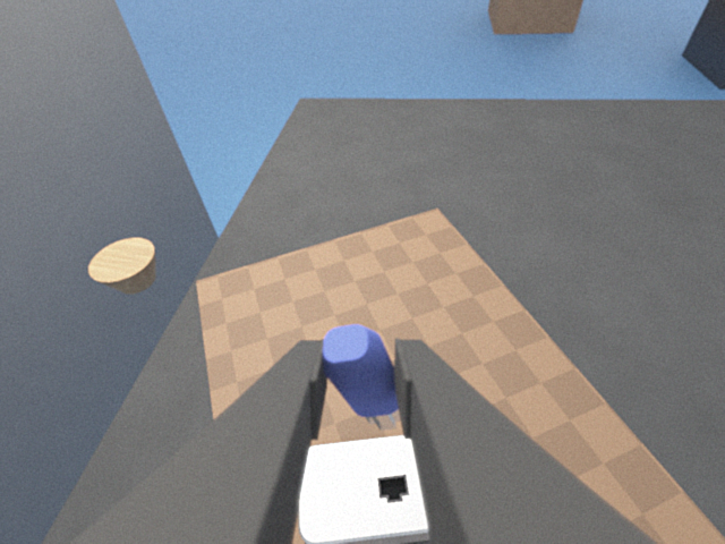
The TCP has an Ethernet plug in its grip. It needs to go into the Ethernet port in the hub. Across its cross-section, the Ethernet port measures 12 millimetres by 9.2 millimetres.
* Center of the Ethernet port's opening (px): (392, 486)
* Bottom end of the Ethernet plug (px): (387, 412)
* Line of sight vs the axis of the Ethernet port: 14°
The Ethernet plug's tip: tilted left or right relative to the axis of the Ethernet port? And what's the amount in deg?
Right, 12°
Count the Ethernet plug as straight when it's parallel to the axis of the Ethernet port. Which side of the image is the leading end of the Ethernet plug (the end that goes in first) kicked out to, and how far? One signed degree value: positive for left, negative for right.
-12°
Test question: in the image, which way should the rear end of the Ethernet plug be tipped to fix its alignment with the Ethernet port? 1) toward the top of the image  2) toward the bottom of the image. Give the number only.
1
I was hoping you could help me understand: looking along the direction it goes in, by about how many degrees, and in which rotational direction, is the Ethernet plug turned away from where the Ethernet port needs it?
5° clockwise
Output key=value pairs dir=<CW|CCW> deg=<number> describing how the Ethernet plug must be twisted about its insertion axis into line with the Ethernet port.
dir=CCW deg=5
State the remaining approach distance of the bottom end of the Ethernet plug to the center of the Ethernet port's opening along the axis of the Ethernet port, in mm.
Unclear when looking along the axis: probably 65 to 87 mm. A side view would settle it.
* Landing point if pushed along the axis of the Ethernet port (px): (389, 482)
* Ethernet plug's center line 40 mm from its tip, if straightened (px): (385, 344)
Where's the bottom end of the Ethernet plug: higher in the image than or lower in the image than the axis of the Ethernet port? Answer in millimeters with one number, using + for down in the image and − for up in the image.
-1.7
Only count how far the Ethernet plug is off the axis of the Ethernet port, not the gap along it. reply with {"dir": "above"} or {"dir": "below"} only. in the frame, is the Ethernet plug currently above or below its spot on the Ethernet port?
{"dir": "above"}
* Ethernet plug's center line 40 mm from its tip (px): (353, 355)
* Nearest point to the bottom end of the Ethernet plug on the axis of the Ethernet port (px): (392, 417)
